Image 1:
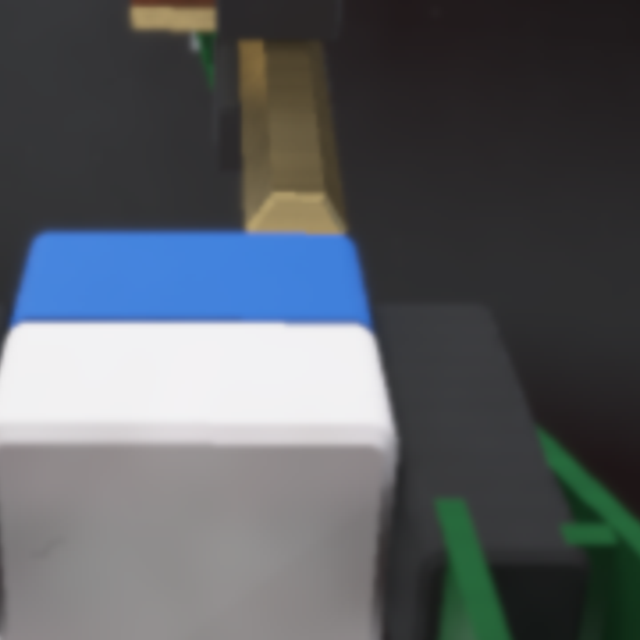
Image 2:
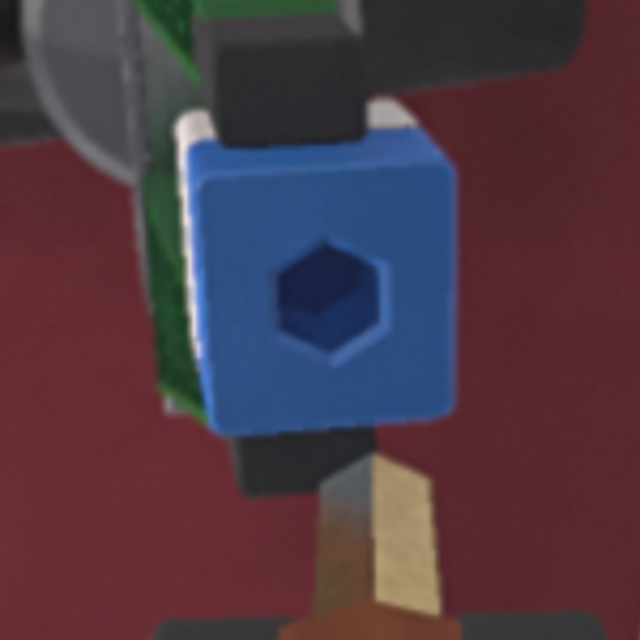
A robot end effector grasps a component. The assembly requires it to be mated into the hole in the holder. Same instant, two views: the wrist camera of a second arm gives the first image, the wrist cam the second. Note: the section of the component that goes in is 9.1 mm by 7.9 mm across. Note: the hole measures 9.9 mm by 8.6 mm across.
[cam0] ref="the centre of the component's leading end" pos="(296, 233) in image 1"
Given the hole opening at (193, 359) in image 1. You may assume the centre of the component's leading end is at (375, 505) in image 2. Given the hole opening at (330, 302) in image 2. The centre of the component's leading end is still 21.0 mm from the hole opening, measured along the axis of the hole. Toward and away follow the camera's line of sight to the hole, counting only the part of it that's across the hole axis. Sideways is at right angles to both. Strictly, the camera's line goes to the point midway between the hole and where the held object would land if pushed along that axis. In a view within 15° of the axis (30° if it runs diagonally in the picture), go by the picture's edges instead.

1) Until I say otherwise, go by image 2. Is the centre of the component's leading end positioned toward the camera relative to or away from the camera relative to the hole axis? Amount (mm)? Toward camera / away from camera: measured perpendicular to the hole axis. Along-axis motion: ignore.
Away, 8 mm

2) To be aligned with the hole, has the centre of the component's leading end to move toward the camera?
Yes

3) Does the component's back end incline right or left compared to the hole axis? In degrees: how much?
Left, 9°

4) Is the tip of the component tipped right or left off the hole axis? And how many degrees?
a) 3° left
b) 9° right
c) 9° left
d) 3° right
b

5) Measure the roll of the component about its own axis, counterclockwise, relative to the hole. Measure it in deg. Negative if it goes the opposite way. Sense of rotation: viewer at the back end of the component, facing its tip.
1
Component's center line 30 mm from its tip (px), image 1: (282, 67)
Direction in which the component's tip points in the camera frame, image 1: [-0.01, 0.58, -0.82]
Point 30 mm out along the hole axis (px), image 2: (393, 444)
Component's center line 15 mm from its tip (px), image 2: (377, 606)
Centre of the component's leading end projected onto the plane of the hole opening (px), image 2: (334, 401)
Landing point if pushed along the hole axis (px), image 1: (313, 361)
